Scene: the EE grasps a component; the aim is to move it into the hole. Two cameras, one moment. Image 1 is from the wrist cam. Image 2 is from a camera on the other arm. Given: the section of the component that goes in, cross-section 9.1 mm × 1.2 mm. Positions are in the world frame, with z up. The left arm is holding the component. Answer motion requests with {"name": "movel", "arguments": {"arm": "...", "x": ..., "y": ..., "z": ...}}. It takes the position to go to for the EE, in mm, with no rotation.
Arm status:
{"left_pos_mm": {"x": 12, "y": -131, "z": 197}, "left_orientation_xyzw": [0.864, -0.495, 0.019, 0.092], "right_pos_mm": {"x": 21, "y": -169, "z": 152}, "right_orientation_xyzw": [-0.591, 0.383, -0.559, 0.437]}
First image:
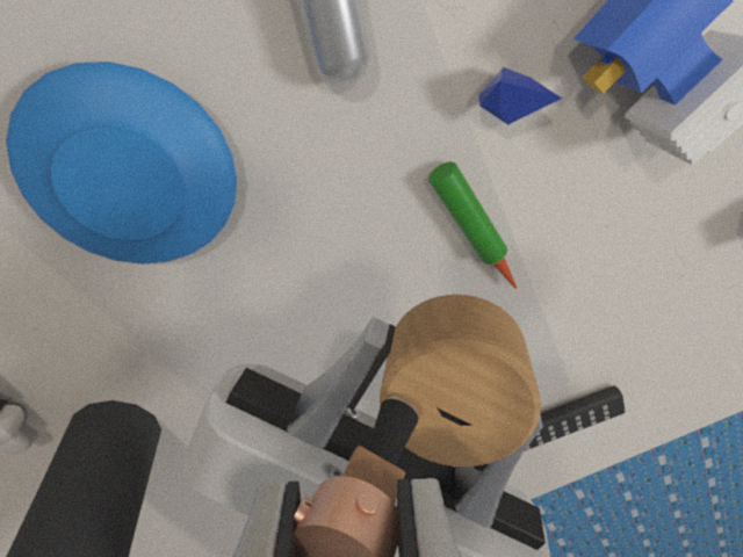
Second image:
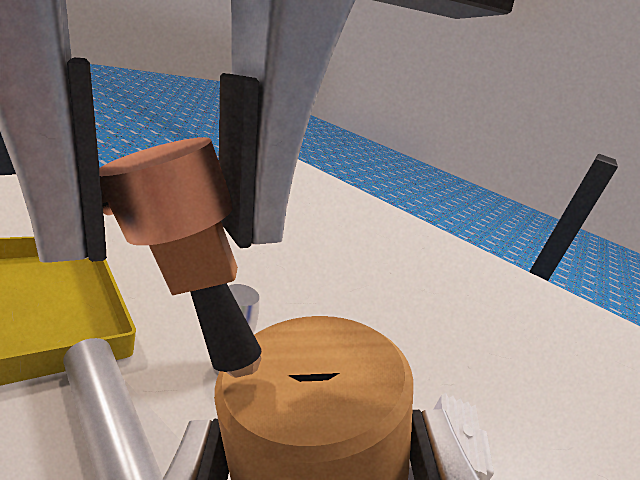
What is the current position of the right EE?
{"x": 21, "y": -169, "z": 152}
